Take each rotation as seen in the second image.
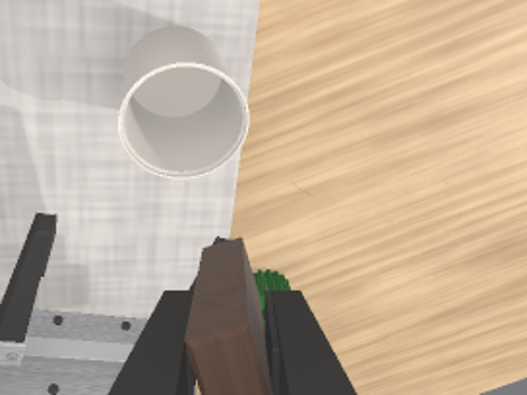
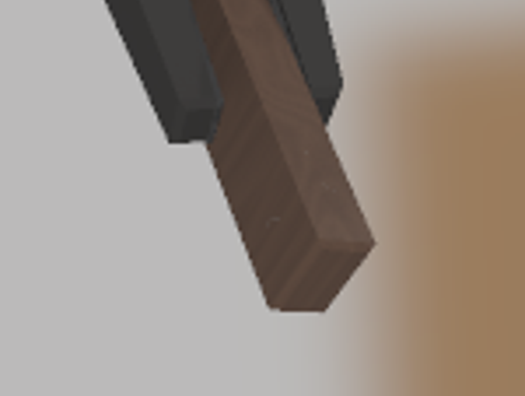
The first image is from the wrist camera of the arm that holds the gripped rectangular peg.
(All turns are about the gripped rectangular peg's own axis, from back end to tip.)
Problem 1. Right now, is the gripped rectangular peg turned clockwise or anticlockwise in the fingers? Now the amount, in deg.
Clockwise, 16 degrees
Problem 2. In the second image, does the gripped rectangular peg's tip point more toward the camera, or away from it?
Toward
